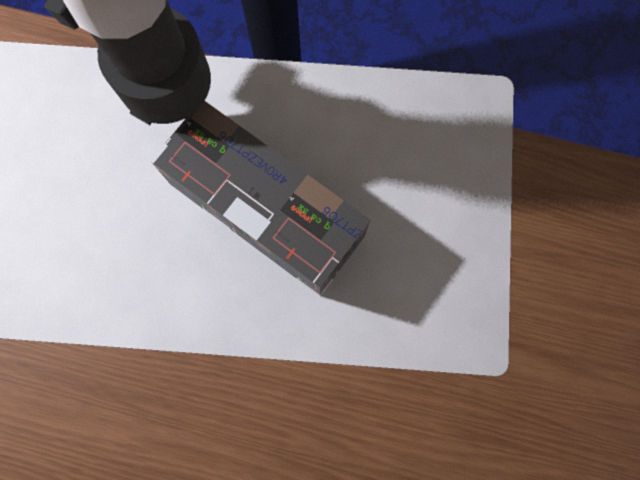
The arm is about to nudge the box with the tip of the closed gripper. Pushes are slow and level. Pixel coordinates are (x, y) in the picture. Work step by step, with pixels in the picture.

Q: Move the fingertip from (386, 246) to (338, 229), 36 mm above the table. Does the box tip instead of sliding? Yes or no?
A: Center of mass: (263, 201)
The push is 36 mm up, and the edge of the base is 102 mm past the center of mass.
Tipping takes table friction over about 2.8, and most tables have less.
Answer: No
